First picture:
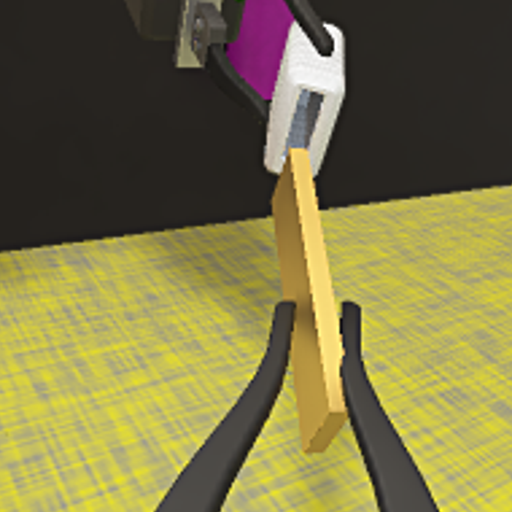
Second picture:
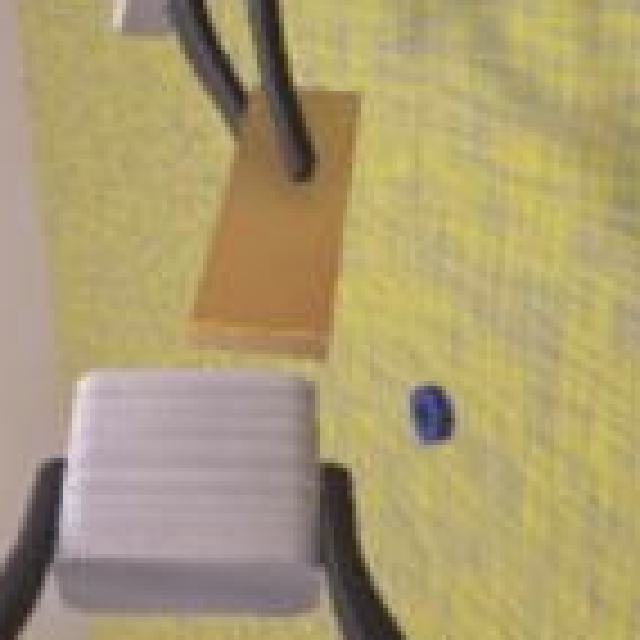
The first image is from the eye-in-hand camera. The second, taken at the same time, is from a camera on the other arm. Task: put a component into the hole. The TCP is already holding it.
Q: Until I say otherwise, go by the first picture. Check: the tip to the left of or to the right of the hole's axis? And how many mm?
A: left, 2.8 mm

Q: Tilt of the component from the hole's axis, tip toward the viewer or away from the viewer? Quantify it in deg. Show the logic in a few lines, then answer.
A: If it were straight, the component would be seen about 38° from end-on
It's seen about 48° from end-on
Its tail end leans 48 - 38 = 10° away from the viewer, so its tip points toward the viewer
Answer: toward, 10°

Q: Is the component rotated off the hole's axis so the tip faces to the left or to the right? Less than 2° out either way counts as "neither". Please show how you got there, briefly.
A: Tip at (288, 175)
50 mm back along its center line: (314, 348)
If it were straight, that would be at (277, 328)
The difference has a component of 38.7 px to the right
At about 4.84 px/mm, that's 38.7 / 4.84 = 8.0 mm
Its tail end leans asin(8.0 / 50) = 9° that way, so its tip points to the left
Answer: left

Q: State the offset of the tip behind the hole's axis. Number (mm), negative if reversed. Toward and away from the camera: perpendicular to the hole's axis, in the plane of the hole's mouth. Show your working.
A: The first picture: tip at (288, 175), hole at (302, 127)
The second picture: tip at (258, 342), hole at (186, 391)
Let g be the gap along the axis, d the offset away from the first picture's camera, and s the offset to the right in the first picture
s ≈ -2.8 mm
In the first picture it looks 12.2 mm out along the axis: 0.56 g + 0.83 d + 0.01 s = 12.2
In the second picture it looks 7.3 mm out along the axis: 0.81 g - 0.07 d - 0.58 s = 7.3
Solving: g = 7.8 mm, d = 9.5 mm
Answer: 9.5

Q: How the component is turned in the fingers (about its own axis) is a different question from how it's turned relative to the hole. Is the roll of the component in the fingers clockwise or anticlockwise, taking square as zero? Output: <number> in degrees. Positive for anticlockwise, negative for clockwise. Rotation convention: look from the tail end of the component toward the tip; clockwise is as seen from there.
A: -18
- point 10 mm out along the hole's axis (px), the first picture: (301, 151)
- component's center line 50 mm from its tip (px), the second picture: (295, 153)
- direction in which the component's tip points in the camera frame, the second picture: [-0.14, 0.67, -0.73]
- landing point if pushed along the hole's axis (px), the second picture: (257, 387)
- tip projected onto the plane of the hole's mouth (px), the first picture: (289, 157)
